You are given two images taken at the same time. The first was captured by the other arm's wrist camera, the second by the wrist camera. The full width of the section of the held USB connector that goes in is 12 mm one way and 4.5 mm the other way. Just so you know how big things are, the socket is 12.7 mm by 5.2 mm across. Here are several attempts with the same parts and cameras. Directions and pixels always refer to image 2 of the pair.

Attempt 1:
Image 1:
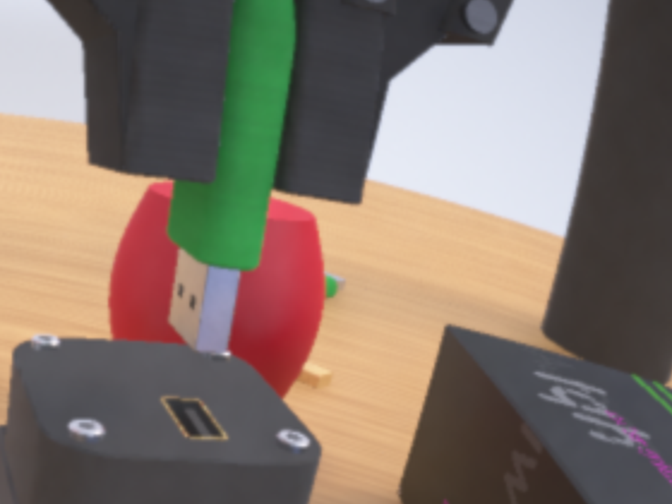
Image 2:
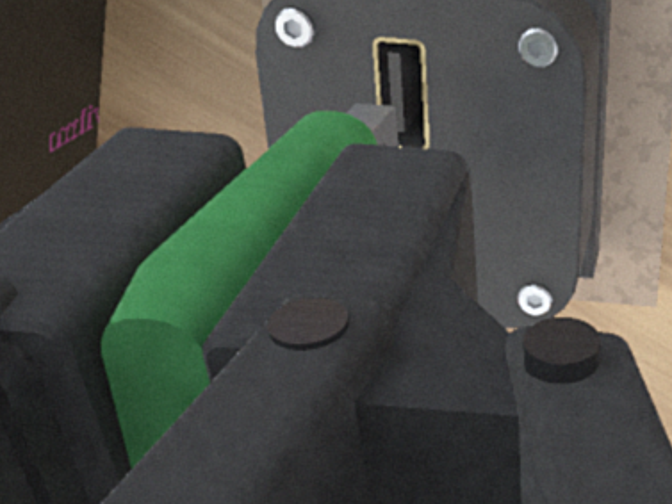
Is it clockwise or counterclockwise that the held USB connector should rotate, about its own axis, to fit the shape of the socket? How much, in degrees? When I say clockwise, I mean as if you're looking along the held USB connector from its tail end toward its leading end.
0°
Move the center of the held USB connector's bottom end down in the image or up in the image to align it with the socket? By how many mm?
Up, 3.7 mm
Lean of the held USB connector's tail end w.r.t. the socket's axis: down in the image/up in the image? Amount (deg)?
0°
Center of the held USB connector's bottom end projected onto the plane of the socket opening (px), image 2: (405, 125)

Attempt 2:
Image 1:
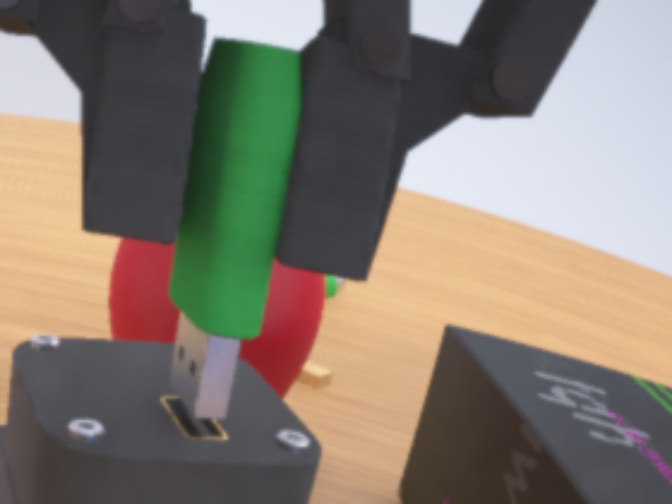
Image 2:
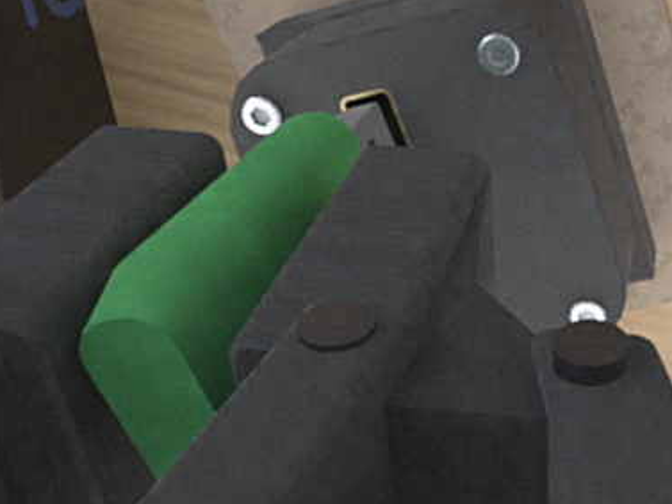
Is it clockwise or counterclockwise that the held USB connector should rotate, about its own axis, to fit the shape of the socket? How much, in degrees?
0°
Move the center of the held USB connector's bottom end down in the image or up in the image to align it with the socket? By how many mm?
0.0 mm
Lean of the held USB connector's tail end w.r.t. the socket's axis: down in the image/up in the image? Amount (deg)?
0°
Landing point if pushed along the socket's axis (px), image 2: (386, 149)
